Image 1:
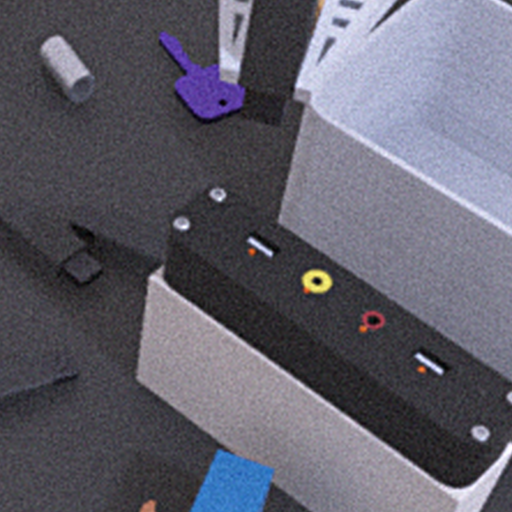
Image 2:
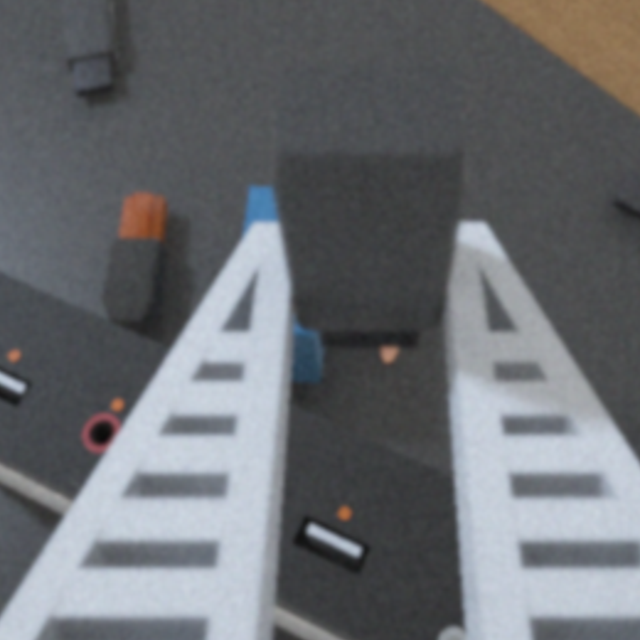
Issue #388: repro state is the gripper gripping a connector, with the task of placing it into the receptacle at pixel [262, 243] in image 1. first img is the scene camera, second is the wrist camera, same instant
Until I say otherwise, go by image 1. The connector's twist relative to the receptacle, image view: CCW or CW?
CCW
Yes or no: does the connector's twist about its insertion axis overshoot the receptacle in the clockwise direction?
No
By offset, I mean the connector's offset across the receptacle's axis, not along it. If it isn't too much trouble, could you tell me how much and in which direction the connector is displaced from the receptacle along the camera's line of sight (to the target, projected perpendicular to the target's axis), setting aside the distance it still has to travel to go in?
14.0 mm toward the camera
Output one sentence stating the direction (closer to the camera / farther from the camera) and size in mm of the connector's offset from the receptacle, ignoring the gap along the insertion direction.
The connector is 14.0 mm closer to the camera.
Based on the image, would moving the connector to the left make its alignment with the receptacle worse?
Yes
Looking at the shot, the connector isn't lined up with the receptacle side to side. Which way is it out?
Left
